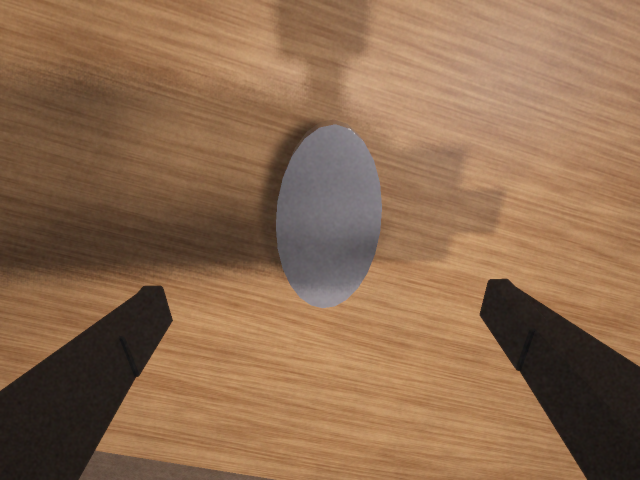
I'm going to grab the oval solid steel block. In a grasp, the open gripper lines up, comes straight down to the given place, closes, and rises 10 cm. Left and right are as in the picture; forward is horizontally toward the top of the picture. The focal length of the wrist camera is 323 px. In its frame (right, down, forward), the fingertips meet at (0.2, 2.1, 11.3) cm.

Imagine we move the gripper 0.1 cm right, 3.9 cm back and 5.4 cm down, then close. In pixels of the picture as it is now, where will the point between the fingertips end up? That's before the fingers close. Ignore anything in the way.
(324, 297)

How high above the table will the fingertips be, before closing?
0.8 cm

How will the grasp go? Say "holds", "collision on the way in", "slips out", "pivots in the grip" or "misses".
slips out
